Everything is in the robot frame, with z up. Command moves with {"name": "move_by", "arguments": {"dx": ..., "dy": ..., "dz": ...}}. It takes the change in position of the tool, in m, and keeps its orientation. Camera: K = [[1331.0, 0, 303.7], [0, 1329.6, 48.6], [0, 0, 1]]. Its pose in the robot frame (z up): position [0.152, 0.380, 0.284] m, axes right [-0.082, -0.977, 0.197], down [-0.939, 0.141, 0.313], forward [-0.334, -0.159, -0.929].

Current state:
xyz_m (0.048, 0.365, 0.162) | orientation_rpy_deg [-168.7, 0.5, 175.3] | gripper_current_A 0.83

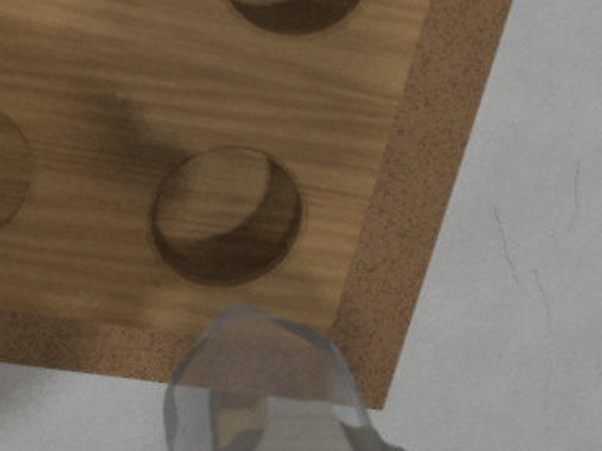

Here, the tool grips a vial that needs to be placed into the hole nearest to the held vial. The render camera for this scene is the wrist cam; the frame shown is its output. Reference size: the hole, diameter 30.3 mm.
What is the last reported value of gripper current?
0.83 A
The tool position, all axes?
(0.048, 0.365, 0.162)
